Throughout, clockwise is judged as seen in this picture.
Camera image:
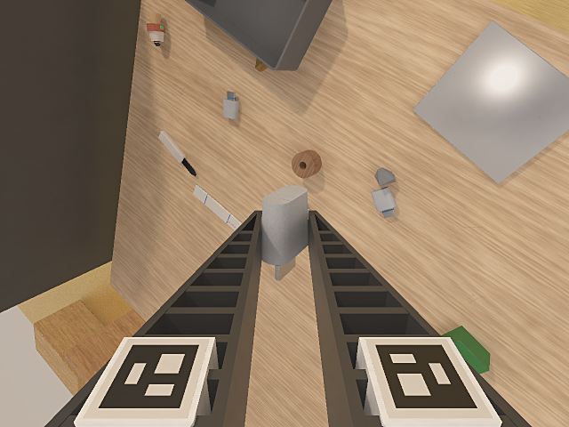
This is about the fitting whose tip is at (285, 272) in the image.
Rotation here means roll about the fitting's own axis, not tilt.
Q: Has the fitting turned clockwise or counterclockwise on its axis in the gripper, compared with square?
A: Clockwise
